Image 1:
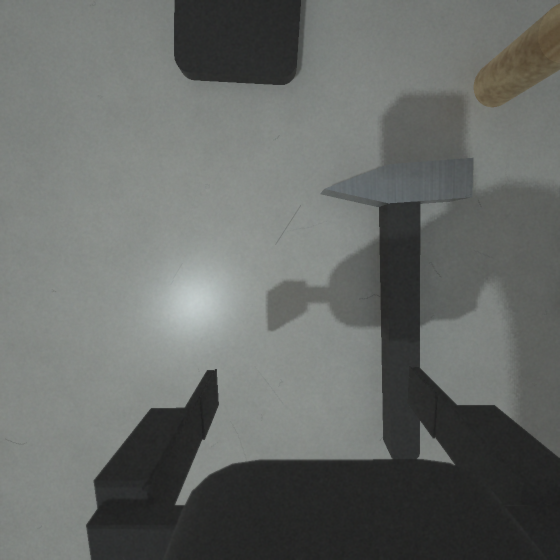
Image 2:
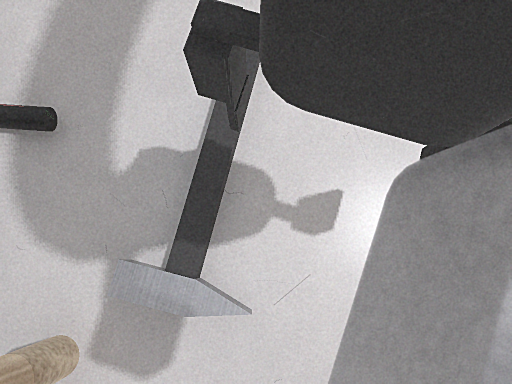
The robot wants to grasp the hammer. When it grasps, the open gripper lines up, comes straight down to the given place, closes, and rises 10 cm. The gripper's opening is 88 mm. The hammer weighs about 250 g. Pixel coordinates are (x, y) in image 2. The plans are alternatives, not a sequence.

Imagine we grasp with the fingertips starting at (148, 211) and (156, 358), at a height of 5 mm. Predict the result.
It's held firmly, and lifts cleanly.

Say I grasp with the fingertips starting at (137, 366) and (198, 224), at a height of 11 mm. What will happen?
A finger hits the hammer on the way in.

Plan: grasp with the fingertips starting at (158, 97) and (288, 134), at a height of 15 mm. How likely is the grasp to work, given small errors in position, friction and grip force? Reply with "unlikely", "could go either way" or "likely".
could go either way
